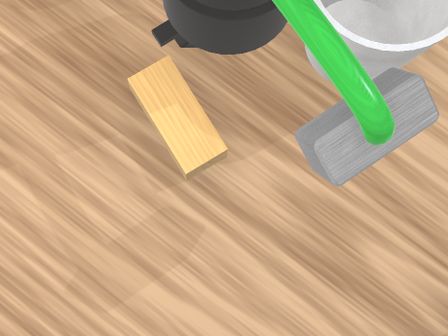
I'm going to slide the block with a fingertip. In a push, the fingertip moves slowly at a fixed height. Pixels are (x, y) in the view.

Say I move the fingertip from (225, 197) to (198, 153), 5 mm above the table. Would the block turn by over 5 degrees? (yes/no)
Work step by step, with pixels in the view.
In the view, it goes mostly up.
The center of mass is at (177, 118).
The push's line passes through the center of mass.
Pushing up, through the center of mass, slides it with almost no turn.
Answer: no
